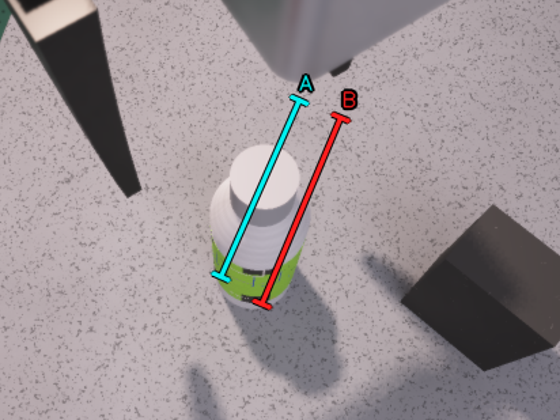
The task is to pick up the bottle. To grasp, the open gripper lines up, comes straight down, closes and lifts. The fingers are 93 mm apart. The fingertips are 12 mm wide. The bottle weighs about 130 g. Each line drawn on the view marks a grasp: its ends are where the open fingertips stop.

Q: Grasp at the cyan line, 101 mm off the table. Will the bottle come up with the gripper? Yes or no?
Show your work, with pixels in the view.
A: Open fingertips: (220, 276) and (299, 100)
Way in: clear.
The fingers overlap it by 29 mm from their tips.
Width at the pads: 37 mm
Once gripped, the pads press on it about 30° from head-on.
Weight: about 130 g
Center of mass: (257, 239), 3 mm horizontally from the middle of where it's gripped
The pads can hold that.
Answer: Yes
